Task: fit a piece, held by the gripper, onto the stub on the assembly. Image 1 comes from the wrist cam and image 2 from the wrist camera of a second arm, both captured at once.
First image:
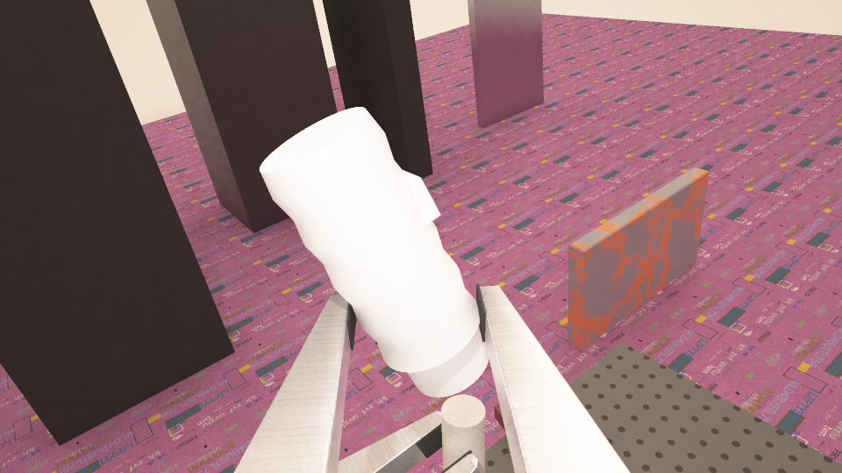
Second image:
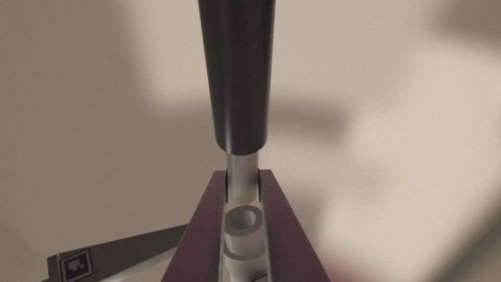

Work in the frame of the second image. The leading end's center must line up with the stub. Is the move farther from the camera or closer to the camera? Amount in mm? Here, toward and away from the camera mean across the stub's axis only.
Farther, 4.4 mm
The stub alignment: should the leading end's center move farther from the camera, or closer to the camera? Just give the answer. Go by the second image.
Farther
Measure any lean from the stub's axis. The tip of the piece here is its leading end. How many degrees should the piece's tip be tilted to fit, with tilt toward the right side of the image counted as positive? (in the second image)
9°
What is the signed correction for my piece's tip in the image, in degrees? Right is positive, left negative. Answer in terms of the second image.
9°
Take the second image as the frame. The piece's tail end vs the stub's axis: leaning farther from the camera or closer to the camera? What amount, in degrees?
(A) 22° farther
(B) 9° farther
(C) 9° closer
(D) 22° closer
D
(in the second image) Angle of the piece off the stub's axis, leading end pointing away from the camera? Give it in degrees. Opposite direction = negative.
22
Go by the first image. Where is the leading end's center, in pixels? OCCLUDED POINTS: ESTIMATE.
x=452, y=365
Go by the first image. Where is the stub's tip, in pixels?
x=463, y=410
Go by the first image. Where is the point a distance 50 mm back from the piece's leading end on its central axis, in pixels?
x=374, y=239
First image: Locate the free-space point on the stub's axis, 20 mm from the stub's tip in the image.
x=462, y=364
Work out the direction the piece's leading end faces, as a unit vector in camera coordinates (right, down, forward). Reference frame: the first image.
[0.44, 0.78, 0.44]
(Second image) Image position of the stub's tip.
x=243, y=192
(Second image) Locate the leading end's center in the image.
x=242, y=219
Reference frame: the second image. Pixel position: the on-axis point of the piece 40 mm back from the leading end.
x=254, y=267
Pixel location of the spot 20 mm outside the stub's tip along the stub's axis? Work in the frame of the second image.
x=244, y=210
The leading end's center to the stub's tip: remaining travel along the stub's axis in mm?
22.3 mm
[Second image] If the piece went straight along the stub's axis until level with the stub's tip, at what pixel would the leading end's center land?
x=241, y=200
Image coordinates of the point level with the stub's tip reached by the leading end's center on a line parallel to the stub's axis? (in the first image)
x=453, y=417
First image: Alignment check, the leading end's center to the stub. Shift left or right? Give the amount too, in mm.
Right, 3.3 mm
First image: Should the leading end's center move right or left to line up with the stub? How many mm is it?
Right, 3.3 mm
